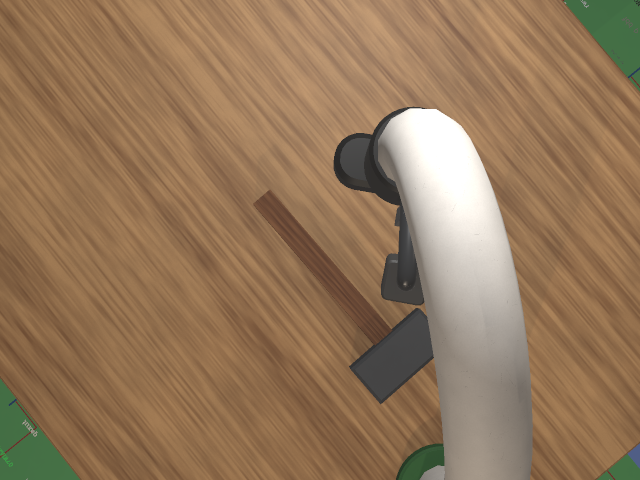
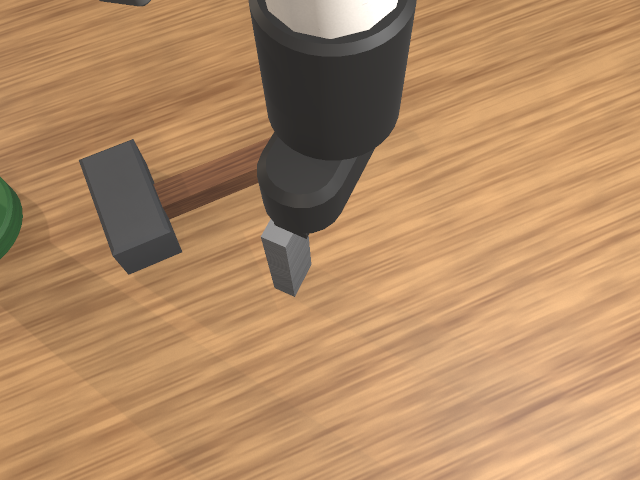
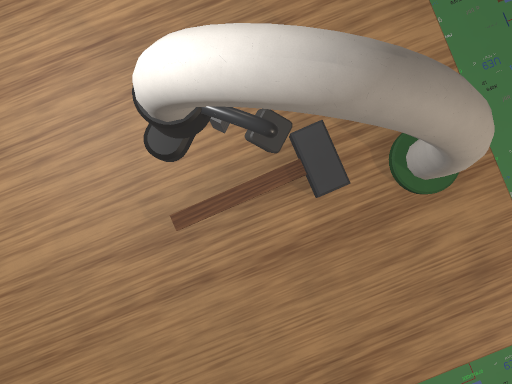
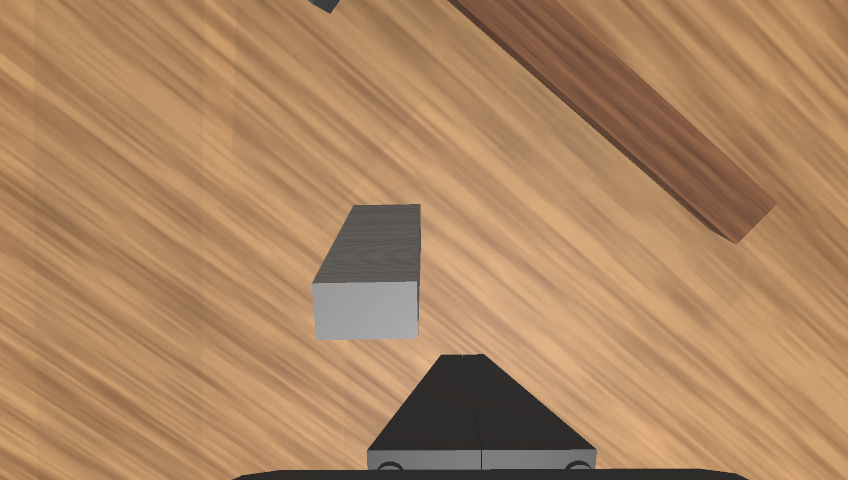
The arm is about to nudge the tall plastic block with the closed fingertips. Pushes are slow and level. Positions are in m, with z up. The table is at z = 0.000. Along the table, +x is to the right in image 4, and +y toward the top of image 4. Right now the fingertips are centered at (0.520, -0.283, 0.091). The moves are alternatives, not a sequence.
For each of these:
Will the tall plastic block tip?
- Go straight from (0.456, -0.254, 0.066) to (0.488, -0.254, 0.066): Yes.
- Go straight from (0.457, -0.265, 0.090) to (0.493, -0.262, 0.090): Yes.
